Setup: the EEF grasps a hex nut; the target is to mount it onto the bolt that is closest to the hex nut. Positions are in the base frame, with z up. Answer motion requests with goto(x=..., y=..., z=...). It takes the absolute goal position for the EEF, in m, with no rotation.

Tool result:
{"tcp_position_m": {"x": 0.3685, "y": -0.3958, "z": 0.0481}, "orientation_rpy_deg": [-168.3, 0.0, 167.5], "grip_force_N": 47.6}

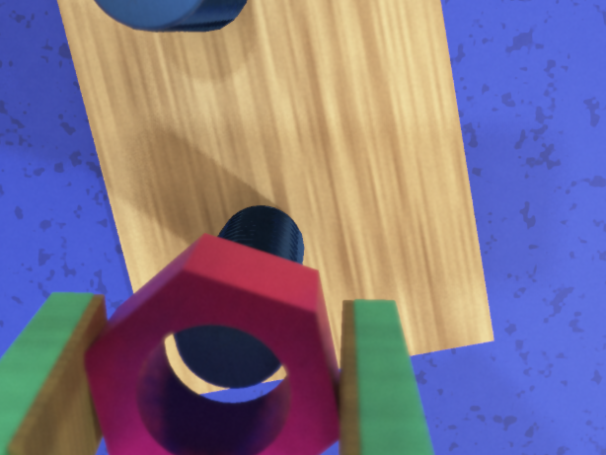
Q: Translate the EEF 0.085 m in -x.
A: goto(x=0.2835, y=-0.3958, z=0.0481)
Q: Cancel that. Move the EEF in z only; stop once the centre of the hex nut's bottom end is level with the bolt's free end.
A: goto(x=0.3685, y=-0.3958, z=0.0463)
